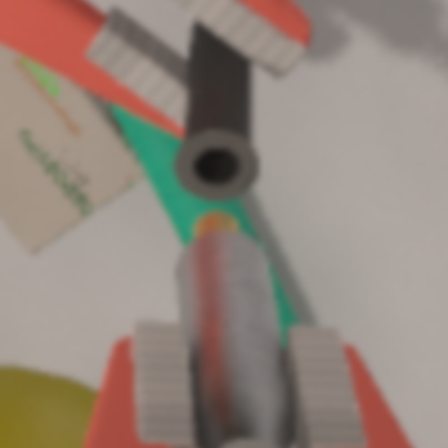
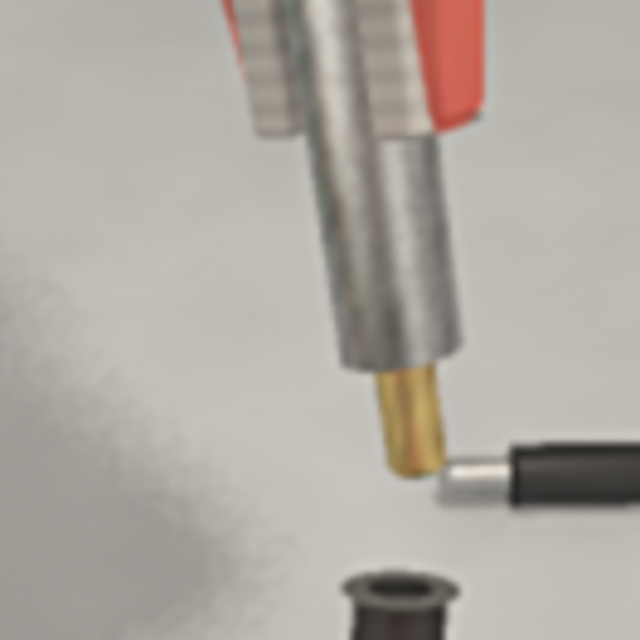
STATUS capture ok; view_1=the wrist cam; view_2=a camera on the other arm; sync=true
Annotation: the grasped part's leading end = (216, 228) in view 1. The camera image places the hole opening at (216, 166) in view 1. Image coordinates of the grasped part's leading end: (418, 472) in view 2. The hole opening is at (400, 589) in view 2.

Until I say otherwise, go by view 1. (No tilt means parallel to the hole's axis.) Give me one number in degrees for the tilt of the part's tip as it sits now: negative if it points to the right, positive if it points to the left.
+4°
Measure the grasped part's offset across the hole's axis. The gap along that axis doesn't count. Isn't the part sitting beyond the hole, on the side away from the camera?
Yes
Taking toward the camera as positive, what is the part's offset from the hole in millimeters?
-1.7 mm
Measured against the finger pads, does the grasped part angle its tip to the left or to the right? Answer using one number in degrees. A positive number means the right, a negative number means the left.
0
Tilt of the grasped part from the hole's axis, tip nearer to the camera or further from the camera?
Further
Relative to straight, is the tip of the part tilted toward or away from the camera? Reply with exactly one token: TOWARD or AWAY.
AWAY
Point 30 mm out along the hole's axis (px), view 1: (211, 319)
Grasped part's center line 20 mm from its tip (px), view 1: (226, 309)
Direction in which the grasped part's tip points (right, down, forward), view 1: [0.04, -0.53, 0.85]
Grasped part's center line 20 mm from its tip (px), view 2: (387, 250)
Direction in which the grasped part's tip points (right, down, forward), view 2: [0.19, 0.88, 0.44]
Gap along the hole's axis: 10.7 mm
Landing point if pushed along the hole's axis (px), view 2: (412, 585)
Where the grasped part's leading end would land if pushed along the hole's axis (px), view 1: (217, 177)
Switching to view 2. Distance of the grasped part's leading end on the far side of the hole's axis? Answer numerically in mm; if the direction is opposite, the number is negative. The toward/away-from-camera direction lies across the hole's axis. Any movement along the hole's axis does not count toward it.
1.3
